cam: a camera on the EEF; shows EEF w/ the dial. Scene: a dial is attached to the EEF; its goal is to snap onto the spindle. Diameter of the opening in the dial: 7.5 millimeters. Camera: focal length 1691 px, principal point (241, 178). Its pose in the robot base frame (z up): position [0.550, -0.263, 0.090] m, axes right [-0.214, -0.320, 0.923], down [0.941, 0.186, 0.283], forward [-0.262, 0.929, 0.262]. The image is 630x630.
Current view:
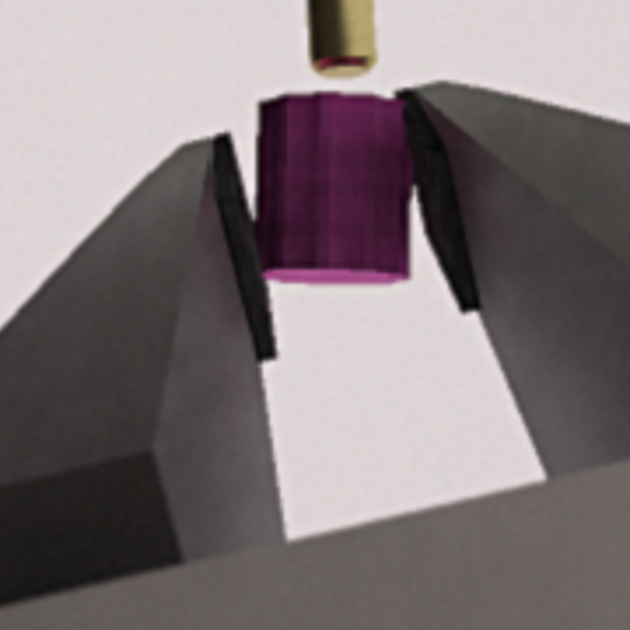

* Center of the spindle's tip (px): (344, 72)
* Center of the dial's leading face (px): (334, 107)
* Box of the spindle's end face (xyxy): [318, 66, 369, 78]
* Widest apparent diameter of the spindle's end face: 51 px
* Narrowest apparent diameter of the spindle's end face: 12 px
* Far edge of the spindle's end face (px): (344, 78)
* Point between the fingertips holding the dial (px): (328, 183)
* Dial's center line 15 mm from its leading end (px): (331, 251)
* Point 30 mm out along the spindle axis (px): (362, 357)
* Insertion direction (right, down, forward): [-0.05, -0.98, 0.18]
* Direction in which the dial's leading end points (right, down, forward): [0.03, -0.99, 0.16]
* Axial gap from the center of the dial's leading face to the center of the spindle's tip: 4 mm
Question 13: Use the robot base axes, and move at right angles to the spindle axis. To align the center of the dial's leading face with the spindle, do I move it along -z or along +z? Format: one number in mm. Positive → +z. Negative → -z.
2
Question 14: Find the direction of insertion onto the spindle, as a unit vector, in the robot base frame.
[-0.96, 0.00, -0.28]
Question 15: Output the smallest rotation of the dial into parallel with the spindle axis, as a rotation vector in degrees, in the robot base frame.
[1, -4, -2]
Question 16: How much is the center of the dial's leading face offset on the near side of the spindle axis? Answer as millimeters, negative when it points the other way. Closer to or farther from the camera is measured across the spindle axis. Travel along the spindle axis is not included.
3
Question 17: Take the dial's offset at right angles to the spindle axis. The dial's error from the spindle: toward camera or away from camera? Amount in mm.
Toward camera, 3 mm.
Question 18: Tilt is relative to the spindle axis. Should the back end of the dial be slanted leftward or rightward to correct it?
It should be slanted rightward.
